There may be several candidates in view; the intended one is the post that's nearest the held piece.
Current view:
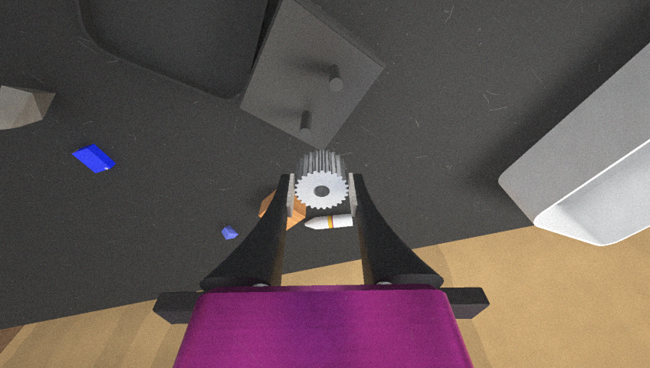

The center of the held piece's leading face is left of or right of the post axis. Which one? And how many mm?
12 mm right

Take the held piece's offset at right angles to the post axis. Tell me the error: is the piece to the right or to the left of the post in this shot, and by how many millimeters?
To the right, 12 millimeters

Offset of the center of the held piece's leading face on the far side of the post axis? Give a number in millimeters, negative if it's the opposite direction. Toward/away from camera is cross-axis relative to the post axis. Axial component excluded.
-1

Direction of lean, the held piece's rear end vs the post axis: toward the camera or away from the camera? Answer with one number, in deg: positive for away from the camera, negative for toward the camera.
2
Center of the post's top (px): (305, 133)
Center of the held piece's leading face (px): (321, 169)
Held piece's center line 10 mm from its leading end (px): (321, 181)
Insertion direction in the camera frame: [-0.01, -0.66, 0.75]
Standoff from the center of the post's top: 43 mm
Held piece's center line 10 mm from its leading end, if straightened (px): (321, 180)
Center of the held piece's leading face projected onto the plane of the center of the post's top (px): (321, 133)
